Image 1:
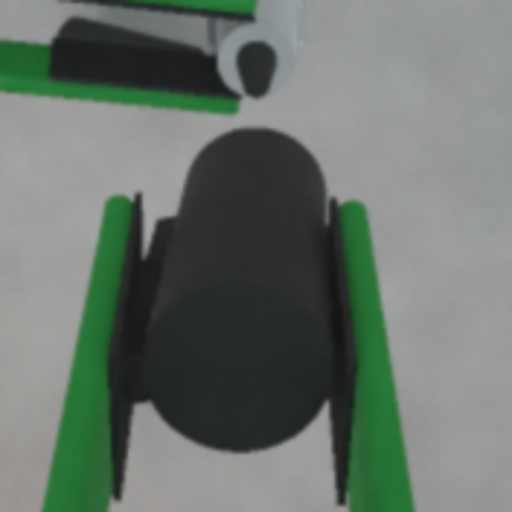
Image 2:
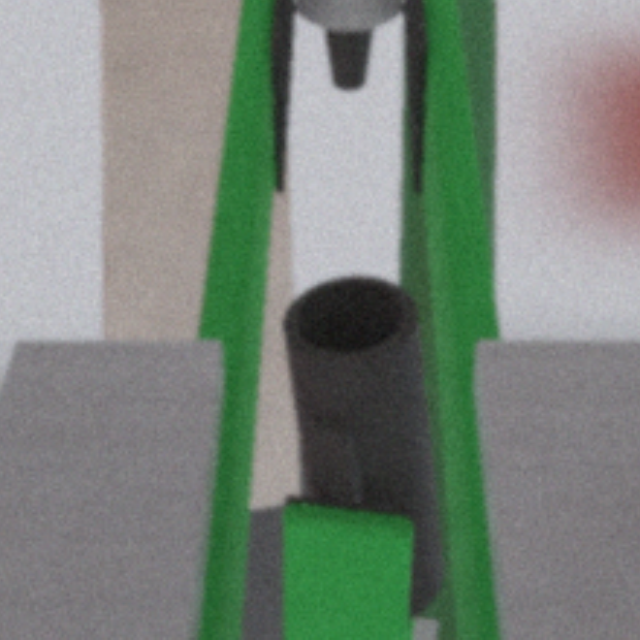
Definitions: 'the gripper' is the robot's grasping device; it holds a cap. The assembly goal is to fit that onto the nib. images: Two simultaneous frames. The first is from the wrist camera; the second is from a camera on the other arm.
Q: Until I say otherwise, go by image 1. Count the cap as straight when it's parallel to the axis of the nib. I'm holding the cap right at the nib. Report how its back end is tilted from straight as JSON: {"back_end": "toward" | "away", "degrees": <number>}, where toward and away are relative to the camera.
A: {"back_end": "toward", "degrees": 6}

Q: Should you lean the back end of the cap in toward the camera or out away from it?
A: away

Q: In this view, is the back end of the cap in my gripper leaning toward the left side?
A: Yes

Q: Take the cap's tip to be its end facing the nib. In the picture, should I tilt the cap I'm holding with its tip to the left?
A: Yes

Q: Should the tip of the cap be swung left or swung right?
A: It should be swung left.
